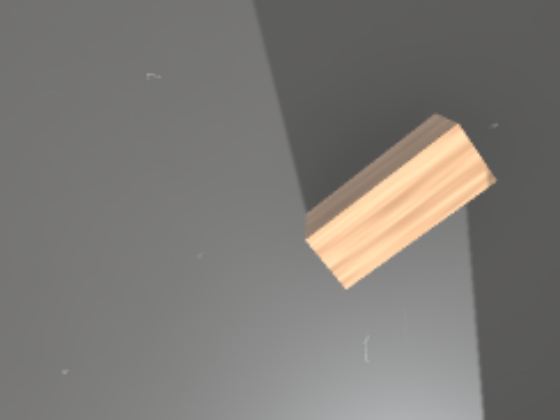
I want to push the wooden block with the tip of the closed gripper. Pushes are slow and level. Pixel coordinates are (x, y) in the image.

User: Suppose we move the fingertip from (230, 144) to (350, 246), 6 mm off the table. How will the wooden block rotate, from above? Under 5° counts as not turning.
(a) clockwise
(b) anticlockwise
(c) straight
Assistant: b
